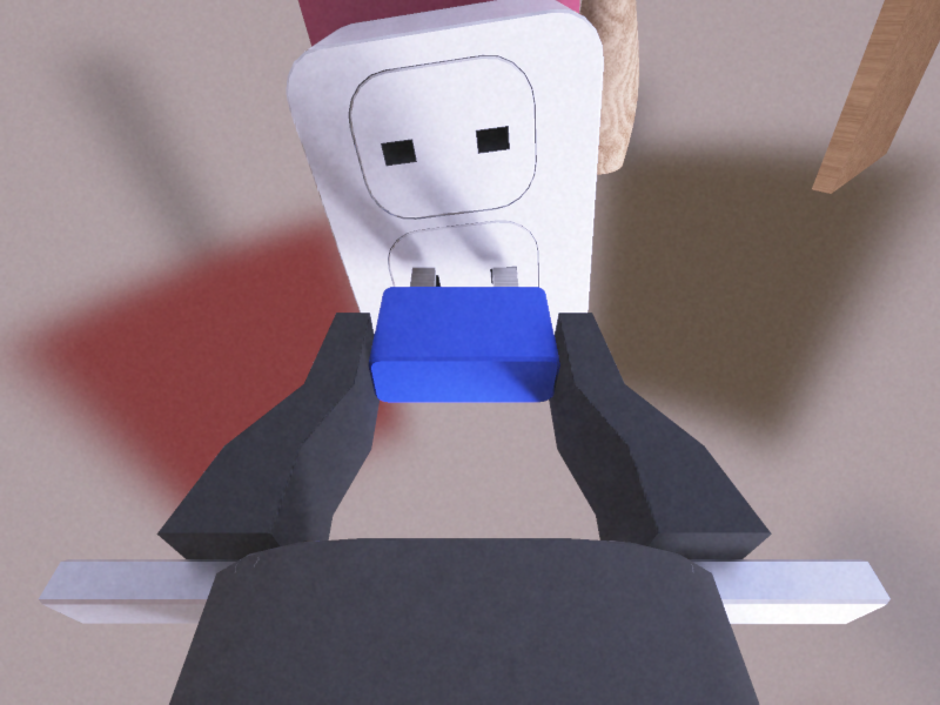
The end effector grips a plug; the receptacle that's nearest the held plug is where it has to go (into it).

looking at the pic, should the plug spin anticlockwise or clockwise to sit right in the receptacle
anticlockwise

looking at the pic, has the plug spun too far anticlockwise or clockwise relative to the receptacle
clockwise

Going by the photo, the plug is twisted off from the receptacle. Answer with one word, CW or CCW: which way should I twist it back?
CCW

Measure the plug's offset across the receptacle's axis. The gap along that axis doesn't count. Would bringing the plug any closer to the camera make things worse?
Yes

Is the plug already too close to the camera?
Yes

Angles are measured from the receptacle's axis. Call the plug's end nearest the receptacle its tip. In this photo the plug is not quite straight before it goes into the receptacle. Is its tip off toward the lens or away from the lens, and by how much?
Toward the lens, 4°

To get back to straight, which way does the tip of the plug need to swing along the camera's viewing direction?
Away from the camera

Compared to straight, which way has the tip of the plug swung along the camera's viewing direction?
Toward the camera
